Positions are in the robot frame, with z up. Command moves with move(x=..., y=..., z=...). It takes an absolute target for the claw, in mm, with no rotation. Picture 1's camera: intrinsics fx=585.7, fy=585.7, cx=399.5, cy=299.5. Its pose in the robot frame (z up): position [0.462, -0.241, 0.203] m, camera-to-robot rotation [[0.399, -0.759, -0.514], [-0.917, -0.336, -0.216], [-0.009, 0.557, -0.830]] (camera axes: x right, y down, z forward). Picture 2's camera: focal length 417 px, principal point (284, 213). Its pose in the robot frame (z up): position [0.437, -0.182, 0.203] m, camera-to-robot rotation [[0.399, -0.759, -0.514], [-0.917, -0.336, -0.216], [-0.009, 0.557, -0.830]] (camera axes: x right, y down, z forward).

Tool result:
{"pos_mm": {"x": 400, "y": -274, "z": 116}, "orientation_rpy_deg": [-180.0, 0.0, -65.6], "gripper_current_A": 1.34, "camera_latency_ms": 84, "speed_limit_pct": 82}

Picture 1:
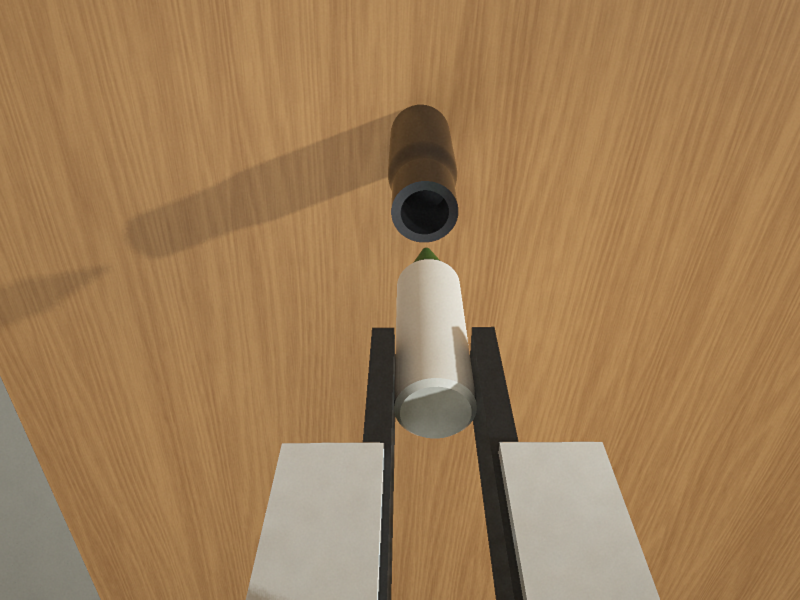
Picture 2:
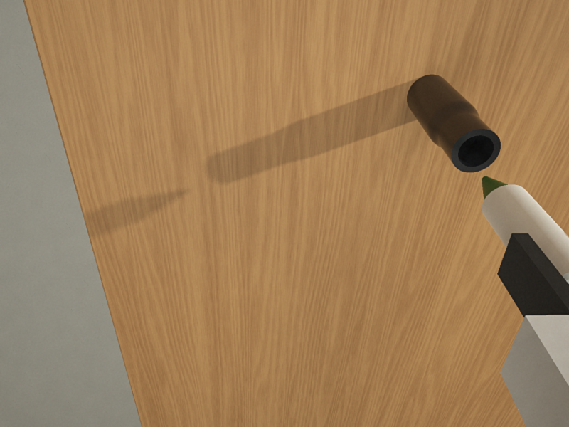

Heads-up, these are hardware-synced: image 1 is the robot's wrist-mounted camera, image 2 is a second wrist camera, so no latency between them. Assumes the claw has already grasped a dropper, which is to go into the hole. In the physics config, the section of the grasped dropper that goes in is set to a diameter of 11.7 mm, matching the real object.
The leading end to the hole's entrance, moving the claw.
move(x=405, y=-272, z=104)
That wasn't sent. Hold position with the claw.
move(x=400, y=-274, z=116)
